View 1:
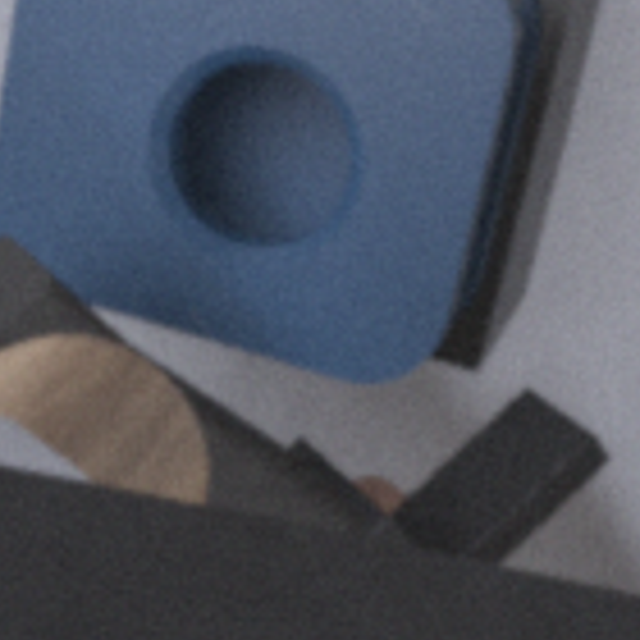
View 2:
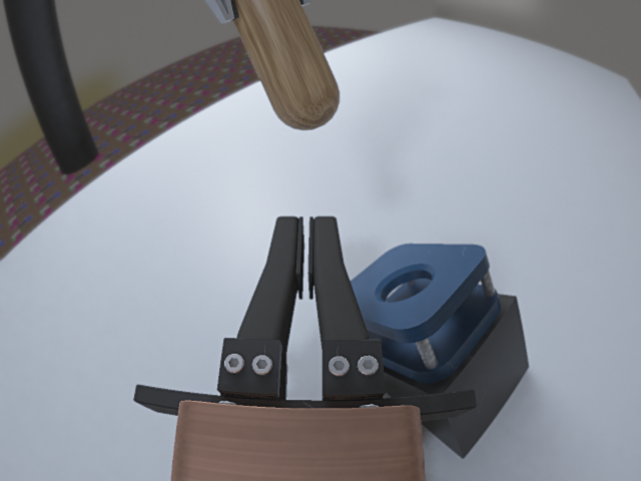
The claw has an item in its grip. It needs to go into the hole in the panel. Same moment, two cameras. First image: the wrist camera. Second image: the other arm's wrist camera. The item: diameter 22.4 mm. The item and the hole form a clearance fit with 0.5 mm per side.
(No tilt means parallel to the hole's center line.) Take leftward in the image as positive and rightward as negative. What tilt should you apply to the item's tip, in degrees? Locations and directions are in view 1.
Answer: -5°
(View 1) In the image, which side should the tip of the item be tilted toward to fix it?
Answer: Right
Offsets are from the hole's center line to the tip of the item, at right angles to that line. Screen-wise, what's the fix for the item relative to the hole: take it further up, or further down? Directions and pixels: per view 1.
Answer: Take it further up on the screen.
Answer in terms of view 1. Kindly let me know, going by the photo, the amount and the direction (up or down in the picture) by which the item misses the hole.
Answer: Down, 13.0 mm
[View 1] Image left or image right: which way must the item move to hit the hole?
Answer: Image left
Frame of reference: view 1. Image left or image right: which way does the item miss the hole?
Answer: Image right
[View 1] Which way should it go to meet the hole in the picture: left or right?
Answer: Left
